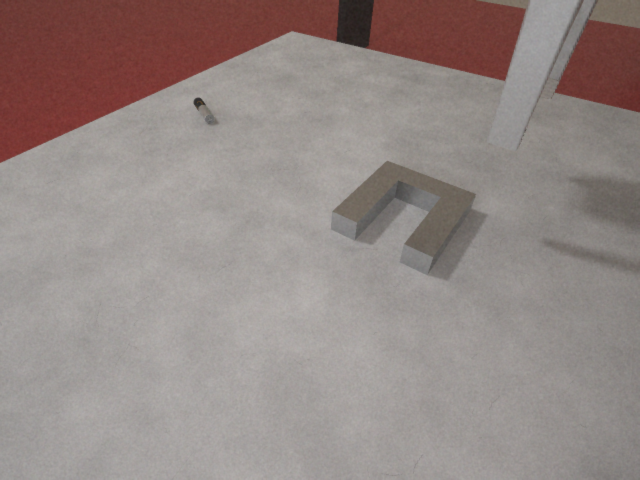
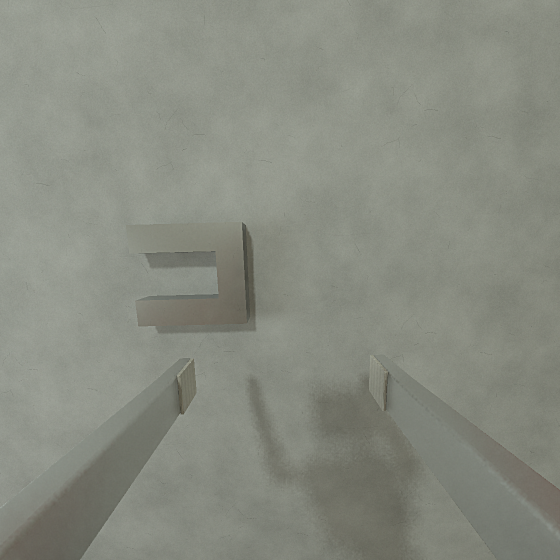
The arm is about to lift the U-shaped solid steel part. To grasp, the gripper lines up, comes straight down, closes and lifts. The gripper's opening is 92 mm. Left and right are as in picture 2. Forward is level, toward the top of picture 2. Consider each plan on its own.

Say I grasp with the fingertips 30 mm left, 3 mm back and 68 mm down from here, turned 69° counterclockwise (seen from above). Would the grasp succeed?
No

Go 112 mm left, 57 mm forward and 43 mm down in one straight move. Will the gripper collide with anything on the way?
No.

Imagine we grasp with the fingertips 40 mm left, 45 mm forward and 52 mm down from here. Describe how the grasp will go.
The fingers miss it, and close on air.

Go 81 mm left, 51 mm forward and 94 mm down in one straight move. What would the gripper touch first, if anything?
The U-shaped solid steel part

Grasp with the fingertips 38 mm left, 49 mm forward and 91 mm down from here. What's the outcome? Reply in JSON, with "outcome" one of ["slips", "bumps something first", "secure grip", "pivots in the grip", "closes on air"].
{"outcome": "bumps something first"}

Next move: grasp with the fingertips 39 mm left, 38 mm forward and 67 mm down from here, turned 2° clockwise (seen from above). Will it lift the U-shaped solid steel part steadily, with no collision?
Yes

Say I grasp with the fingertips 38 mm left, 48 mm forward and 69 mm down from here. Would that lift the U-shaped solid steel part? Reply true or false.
true

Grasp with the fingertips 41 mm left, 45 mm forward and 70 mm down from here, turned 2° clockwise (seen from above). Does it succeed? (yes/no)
yes

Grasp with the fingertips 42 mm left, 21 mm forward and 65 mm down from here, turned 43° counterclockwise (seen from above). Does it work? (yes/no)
no

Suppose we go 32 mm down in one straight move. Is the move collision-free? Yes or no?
Yes

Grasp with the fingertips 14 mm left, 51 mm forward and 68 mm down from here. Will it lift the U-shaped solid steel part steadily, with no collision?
Yes

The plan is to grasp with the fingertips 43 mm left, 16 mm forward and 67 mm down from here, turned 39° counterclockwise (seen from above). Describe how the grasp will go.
It slips out as the fingers close.

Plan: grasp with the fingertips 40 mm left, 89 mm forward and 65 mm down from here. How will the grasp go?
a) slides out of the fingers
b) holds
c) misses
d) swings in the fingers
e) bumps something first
e

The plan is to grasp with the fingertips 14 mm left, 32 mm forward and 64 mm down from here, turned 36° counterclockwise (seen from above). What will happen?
A finger hits the U-shaped solid steel part on the way in.

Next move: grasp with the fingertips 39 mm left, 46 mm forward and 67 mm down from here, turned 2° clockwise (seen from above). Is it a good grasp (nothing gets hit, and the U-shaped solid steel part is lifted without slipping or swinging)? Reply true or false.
true
